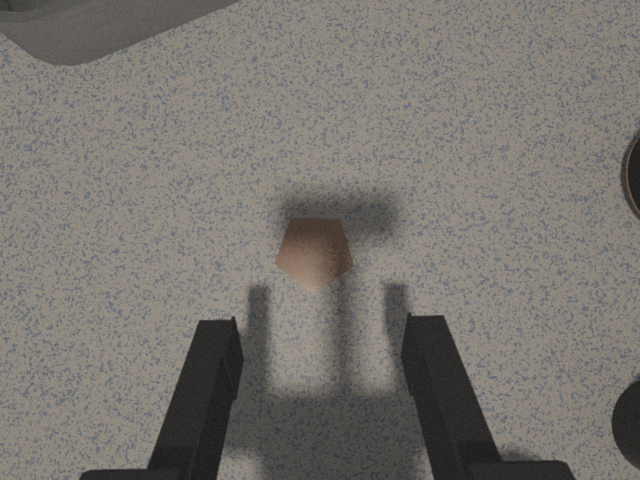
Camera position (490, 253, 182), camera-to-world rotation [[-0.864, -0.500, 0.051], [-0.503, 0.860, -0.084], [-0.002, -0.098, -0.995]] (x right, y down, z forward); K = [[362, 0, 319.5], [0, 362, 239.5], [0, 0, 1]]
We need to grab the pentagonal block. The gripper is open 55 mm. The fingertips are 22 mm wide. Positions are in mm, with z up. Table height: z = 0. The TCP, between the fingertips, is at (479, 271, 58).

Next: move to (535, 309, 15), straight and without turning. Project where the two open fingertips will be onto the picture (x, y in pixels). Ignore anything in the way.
(112, 332) and (233, 329)

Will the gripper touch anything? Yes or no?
No
